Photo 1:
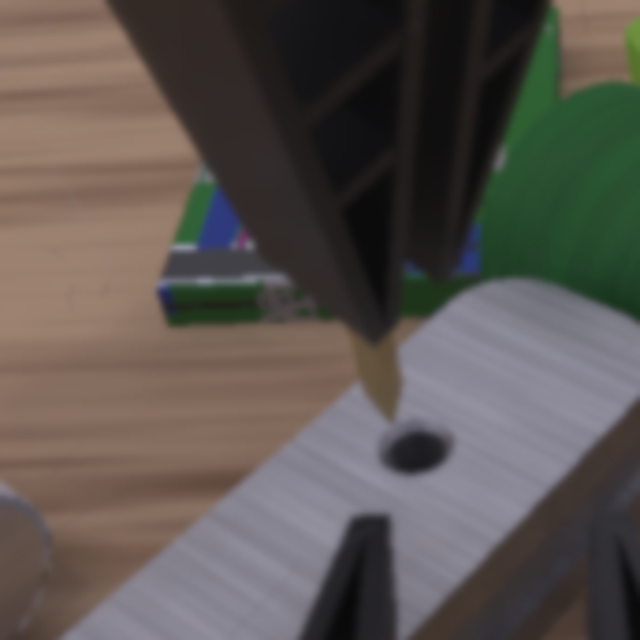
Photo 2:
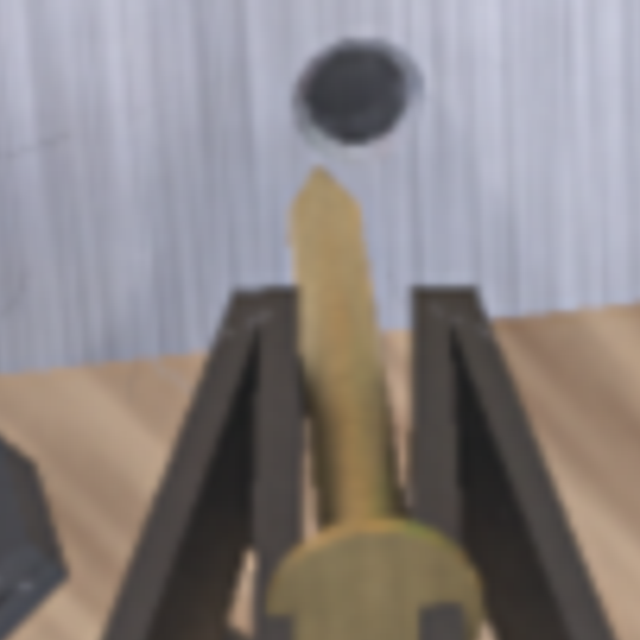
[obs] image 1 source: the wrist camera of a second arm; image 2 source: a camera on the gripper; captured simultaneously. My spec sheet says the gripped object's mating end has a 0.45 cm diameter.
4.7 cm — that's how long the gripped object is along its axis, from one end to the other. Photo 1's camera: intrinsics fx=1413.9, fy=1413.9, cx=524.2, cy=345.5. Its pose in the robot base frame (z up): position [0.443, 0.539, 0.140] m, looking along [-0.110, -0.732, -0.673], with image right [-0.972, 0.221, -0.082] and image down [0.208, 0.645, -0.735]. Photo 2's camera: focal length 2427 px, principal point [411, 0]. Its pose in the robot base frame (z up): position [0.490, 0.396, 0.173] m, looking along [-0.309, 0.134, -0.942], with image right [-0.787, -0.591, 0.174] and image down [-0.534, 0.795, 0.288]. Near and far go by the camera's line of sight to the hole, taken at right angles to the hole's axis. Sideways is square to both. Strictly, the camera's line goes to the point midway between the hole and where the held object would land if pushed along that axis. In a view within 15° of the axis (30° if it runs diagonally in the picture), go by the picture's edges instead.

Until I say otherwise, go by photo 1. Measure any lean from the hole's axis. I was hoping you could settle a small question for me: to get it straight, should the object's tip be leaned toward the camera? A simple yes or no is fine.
Yes

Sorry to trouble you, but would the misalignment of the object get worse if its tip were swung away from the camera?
Yes
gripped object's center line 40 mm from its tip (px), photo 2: [363, 533]
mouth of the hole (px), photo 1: [416, 446]
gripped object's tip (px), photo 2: [318, 168]
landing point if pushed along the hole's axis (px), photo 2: [302, 125]

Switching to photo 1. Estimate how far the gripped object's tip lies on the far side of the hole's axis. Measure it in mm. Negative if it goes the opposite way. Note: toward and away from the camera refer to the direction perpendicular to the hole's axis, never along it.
-3.6

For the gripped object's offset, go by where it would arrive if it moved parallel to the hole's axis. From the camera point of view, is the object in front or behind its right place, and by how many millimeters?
In front, 3.6 mm
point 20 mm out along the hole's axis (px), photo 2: [412, 213]
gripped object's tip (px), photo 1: [391, 422]
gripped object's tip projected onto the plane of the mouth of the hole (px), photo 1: [401, 472]
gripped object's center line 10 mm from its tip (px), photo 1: [378, 363]
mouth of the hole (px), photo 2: [359, 101]
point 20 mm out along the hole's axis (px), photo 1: [390, 315]
